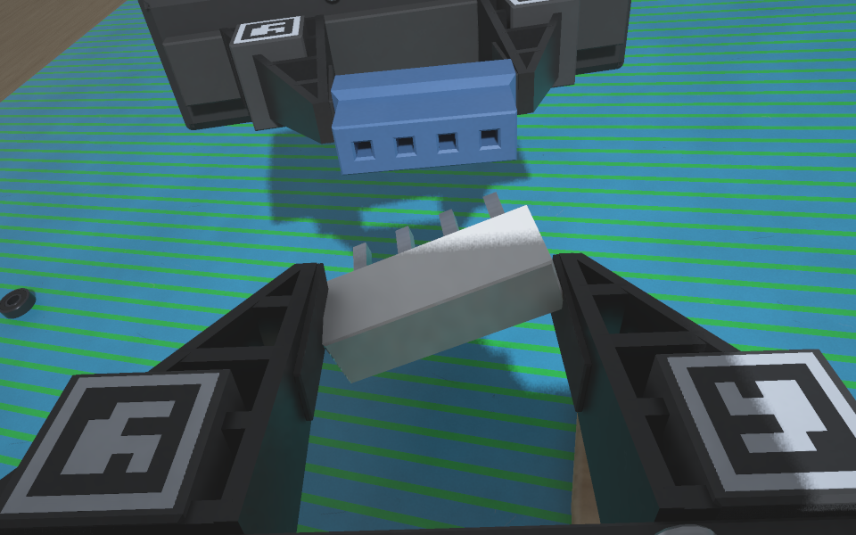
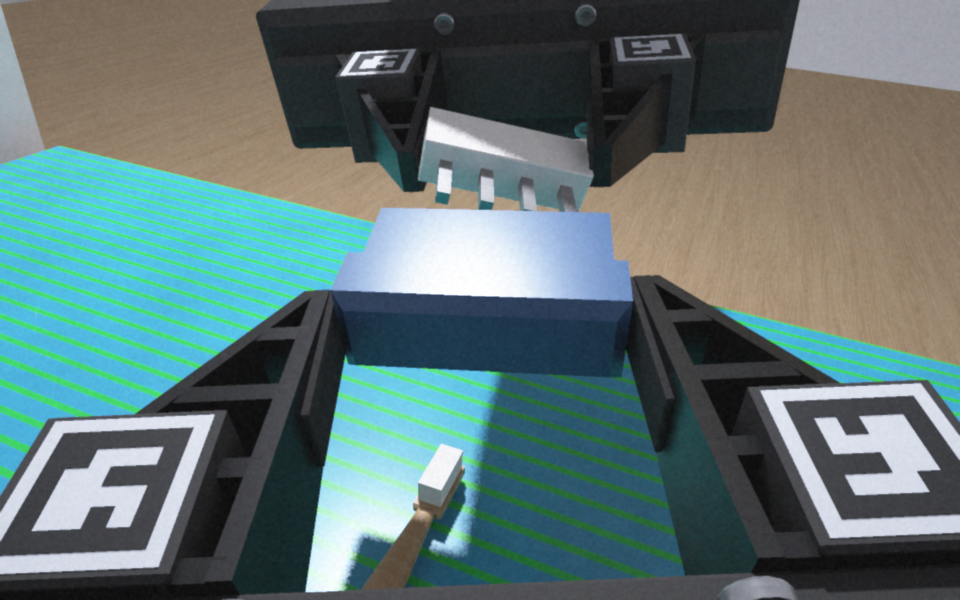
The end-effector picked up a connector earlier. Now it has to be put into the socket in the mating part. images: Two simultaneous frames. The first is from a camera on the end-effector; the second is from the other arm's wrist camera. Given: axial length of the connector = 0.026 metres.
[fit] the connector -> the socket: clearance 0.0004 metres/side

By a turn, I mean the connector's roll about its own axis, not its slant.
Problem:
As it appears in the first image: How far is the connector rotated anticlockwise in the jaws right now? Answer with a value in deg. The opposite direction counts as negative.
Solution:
19

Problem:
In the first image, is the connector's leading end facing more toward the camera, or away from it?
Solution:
away

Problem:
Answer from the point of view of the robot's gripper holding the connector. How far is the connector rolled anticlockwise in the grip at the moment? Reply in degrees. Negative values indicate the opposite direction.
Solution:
19
